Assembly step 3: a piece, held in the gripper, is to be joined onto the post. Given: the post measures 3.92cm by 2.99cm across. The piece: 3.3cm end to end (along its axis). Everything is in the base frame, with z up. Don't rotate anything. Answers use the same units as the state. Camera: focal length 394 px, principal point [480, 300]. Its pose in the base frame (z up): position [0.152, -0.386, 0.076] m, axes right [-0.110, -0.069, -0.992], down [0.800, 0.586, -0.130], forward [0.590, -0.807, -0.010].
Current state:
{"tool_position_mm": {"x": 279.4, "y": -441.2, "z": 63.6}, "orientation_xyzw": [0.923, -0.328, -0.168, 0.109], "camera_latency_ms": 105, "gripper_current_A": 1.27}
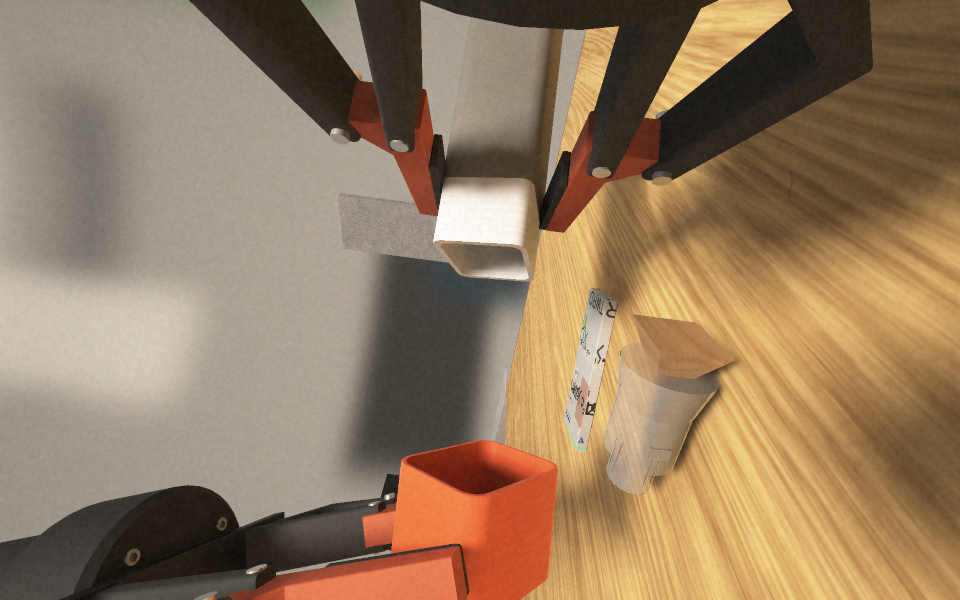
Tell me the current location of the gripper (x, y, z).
{"x": 279.4, "y": -441.2, "z": 63.6}
